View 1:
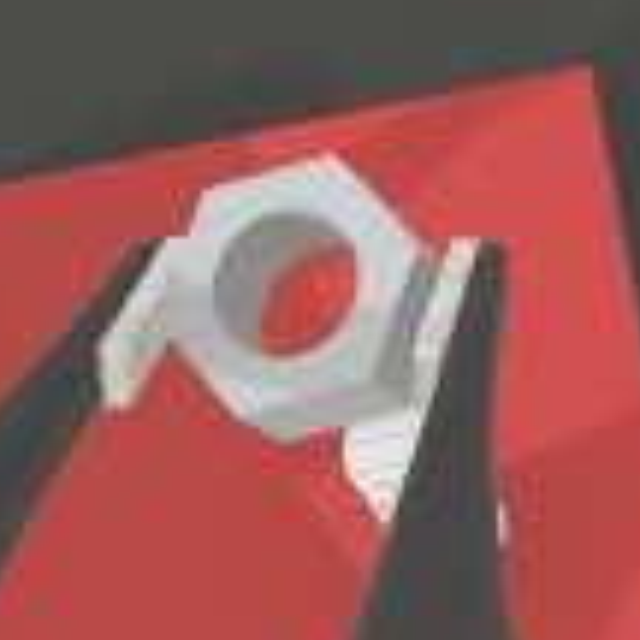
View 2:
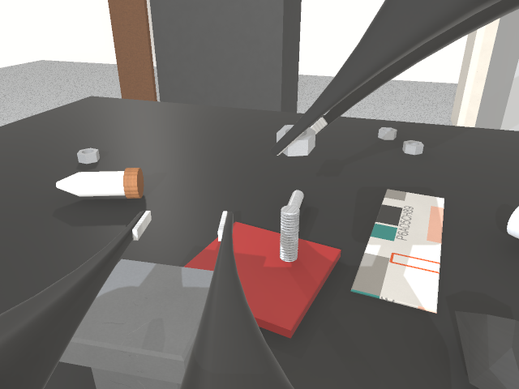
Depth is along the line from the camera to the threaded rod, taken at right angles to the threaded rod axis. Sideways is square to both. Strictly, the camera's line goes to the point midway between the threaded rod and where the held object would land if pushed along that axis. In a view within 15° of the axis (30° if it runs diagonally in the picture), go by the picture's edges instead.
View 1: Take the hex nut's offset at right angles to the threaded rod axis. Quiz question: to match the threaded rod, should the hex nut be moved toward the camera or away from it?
Away from it
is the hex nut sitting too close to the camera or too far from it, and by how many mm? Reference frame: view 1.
too close to the camera, 1.5 mm
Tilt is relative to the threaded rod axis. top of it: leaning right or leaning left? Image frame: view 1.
left
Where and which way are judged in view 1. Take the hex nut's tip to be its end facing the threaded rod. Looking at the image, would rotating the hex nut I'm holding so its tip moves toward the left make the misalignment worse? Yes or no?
No
